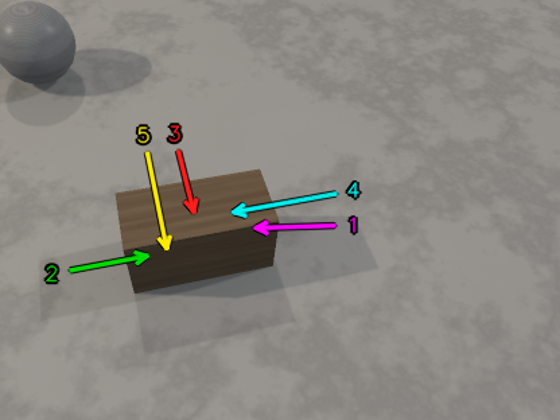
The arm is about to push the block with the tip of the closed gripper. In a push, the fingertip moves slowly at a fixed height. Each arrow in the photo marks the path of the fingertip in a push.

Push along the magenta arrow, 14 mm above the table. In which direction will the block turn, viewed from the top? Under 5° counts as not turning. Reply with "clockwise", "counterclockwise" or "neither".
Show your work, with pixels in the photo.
The push goes from (334, 225) to (255, 227).
In the photo, it goes mostly left.
The center of mass is at (197, 231).
The push's line passes through the center of mass.
Pushing left, through the center of mass, slides it with almost no turn.
Answer: neither
